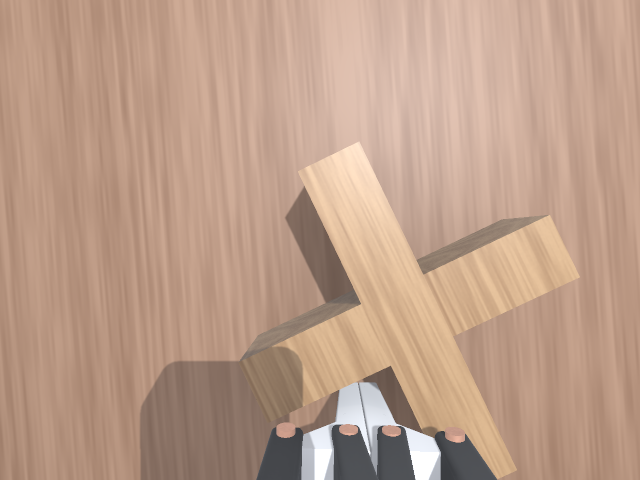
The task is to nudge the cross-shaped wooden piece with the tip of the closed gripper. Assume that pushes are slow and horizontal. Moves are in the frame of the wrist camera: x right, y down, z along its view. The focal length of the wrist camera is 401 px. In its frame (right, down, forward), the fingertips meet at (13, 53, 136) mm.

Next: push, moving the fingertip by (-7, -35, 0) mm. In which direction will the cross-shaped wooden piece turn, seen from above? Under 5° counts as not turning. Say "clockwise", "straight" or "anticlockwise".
clockwise

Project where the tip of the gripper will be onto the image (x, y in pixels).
(336, 293)
